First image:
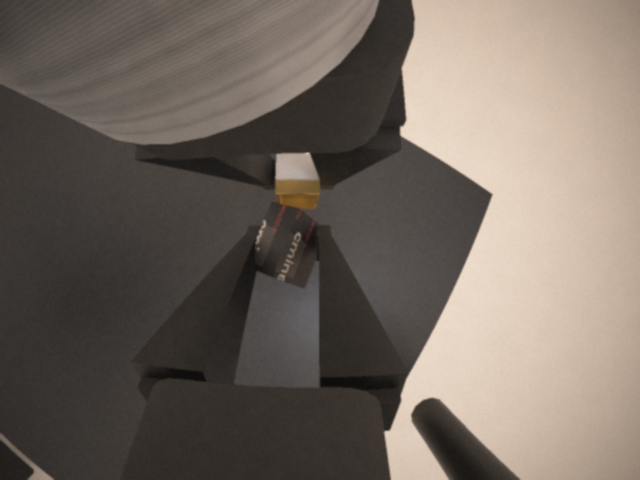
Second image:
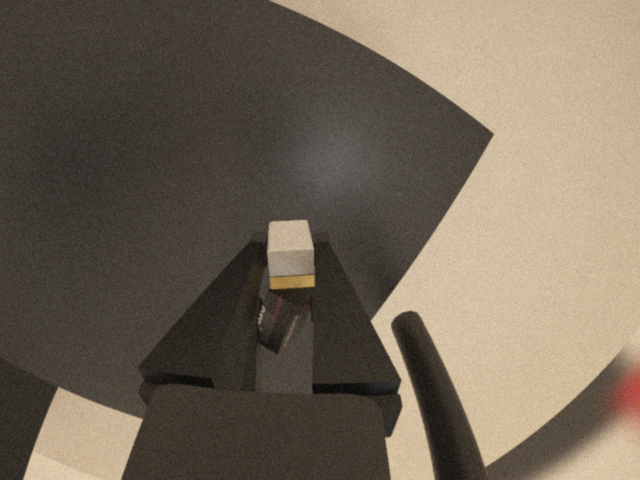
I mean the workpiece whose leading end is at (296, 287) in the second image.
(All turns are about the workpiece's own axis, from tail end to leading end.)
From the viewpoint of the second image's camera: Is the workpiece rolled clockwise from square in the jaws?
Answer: Yes
